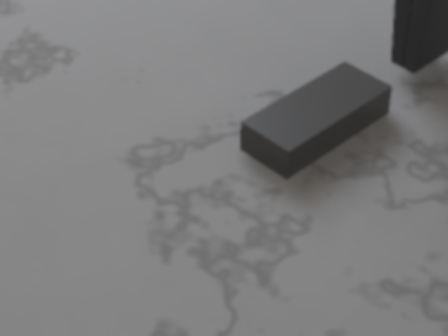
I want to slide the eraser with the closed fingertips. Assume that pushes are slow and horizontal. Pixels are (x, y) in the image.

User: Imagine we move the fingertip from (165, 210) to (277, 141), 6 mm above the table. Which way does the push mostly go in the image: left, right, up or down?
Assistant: right

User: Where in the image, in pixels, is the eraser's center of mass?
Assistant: (317, 117)

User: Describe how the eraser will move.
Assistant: It slides along with almost no turn.
